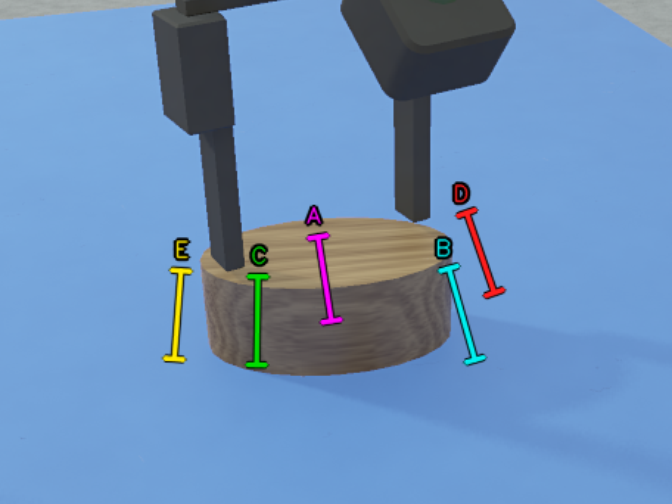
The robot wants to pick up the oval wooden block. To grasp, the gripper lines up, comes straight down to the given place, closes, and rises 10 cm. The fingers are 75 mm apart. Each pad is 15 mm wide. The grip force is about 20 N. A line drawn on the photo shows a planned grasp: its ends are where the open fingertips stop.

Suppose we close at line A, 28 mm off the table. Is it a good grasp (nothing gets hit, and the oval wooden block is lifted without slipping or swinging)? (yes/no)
yes
